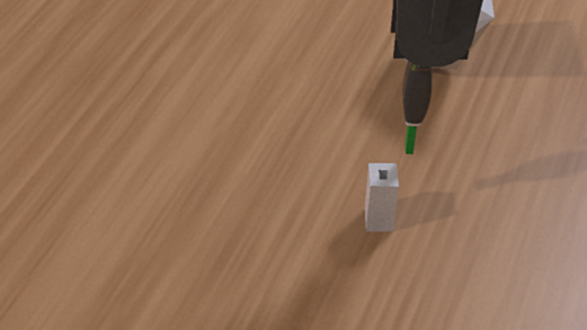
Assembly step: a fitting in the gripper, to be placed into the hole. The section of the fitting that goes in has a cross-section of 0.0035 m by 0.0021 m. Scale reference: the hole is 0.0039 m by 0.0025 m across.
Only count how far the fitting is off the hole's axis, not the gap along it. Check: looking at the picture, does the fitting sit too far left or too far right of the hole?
Too far right

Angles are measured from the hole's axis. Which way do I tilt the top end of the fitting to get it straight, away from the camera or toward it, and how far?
Away from the camera, 2.5 degrees

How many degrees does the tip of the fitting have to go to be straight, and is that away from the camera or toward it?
2.5°, toward the camera

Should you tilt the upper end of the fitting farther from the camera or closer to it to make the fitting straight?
farther

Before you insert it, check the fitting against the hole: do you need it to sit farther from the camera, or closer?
Closer

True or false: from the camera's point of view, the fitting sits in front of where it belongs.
False
